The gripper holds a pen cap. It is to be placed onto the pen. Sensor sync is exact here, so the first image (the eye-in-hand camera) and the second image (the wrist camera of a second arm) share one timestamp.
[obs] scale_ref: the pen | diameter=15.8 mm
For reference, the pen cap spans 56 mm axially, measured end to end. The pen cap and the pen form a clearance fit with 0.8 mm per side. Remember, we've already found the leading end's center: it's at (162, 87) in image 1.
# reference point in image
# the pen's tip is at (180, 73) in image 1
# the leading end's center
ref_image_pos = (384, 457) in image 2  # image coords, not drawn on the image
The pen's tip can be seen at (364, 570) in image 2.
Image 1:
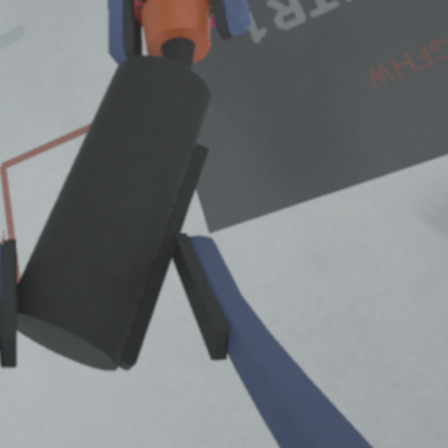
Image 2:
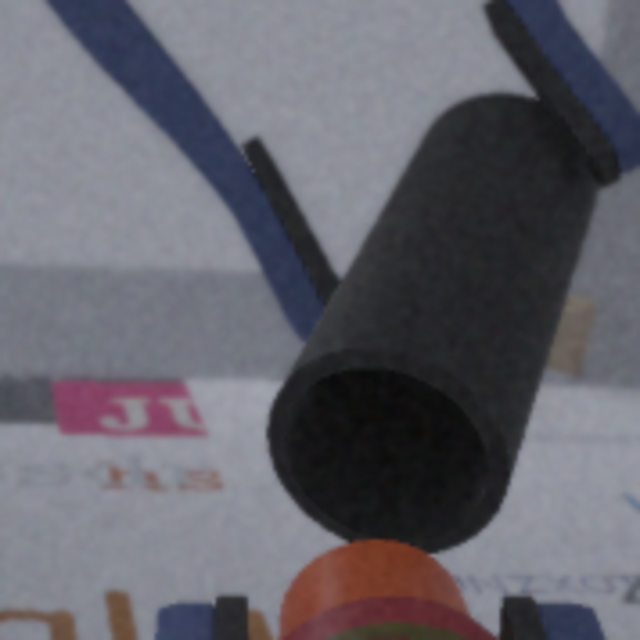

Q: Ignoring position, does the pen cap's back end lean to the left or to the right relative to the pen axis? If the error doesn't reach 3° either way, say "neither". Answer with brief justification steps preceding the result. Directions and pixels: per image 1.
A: Leading end at (162, 87)
50 mm back along its center line: (72, 309)
If it were straight, that would be at (179, 332)
The difference has a component of 105.7 px to the left
At about 5.92 px/mm, that's 105.7 / 5.92 = 17.9 mm
Its back end leans asin(17.9 / 50) = 21° that way, so its leading end points to the right
So: Left
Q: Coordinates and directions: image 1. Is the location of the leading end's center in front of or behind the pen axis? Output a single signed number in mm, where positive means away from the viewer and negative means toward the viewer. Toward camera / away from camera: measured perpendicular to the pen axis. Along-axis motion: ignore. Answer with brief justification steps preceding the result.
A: Image 1: leading end at (162, 87), pen at (180, 73)
Image 2: leading end at (384, 457), pen at (364, 570)
Let g be the gap along the axis, d the offset away from image 1's camera, and s the offset to the right in image 1
s ≈ -4.0 mm
In image 1 it looks 2.5 mm out along the axis: 0.81 g + 0.59 d + 0.01 s = 2.5
In image 2 it looks 9.0 mm out along the axis: 0.53 g - 0.84 d - 0.12 s = 9.0
Solving: g = 7.2 mm, d = -5.6 mm
So: -5.6
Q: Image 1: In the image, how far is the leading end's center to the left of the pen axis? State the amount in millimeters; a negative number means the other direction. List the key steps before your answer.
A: Leading end at (162, 87), pen at (180, 73)
Gap along the axis ≈ 7.2 mm
Pushed straight on, it lands at (160, 60)
Its miss has a component of 18.5 px to the left
Scale that way ≈ 4.67 px/mm
Offset = 18.5 / 4.67 = 4.0 mm
So: 4.0
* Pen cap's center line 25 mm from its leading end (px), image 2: (447, 311)
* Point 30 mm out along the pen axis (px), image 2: (338, 409)
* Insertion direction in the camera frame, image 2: [0.00, 0.36, -0.93]
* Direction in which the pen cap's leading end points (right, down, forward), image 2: [-0.33, 0.47, -0.82]
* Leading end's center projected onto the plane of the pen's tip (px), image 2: (393, 499)
